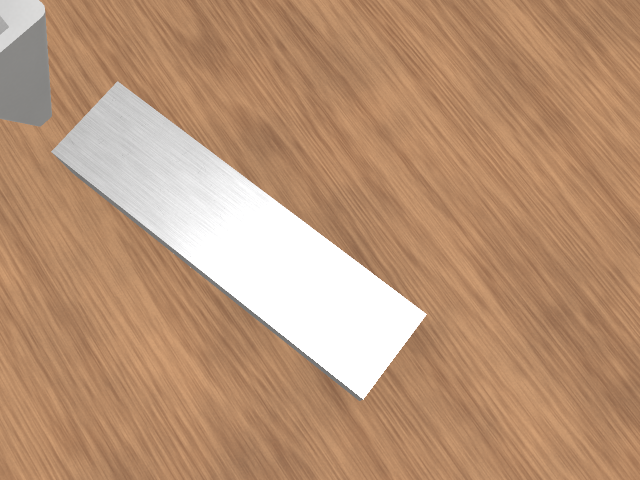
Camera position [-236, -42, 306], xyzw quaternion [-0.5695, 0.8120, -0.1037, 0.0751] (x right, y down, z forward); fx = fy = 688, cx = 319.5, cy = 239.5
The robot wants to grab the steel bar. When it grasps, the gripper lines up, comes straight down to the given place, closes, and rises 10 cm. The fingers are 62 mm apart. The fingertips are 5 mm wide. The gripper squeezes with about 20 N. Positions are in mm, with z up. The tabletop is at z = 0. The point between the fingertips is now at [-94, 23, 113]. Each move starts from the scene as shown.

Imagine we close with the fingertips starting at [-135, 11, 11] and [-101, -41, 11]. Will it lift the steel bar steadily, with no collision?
No.

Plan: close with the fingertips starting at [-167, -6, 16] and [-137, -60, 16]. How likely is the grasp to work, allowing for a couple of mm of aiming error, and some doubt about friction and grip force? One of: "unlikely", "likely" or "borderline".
borderline
